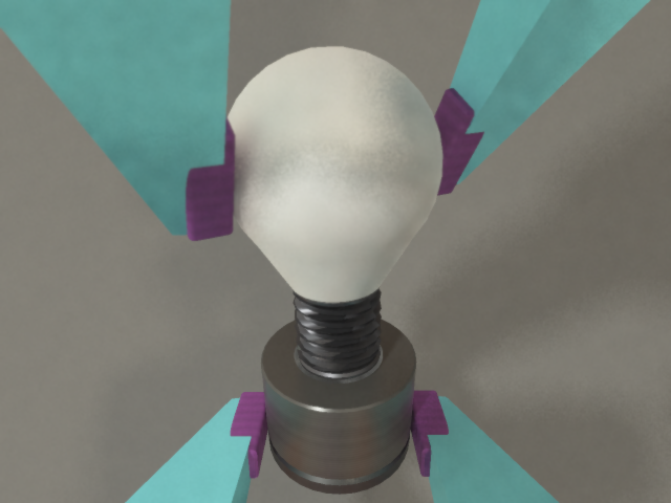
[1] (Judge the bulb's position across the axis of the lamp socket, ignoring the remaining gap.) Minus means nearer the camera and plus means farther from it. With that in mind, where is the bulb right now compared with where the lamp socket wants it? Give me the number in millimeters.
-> -2.5 mm
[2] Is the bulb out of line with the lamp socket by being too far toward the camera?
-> Yes
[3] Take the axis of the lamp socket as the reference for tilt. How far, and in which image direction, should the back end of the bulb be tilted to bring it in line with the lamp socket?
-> 1.6° to the right
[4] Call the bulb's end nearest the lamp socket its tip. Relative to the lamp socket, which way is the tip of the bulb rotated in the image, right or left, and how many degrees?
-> Right, 1.6 degrees
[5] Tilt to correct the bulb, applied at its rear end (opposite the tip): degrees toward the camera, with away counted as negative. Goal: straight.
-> 3.0°
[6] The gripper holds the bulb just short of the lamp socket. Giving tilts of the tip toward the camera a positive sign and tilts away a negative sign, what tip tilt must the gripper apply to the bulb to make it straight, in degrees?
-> -3.0°
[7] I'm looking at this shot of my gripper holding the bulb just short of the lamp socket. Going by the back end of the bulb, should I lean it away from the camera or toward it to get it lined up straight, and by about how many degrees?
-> Toward the camera, 3.0°
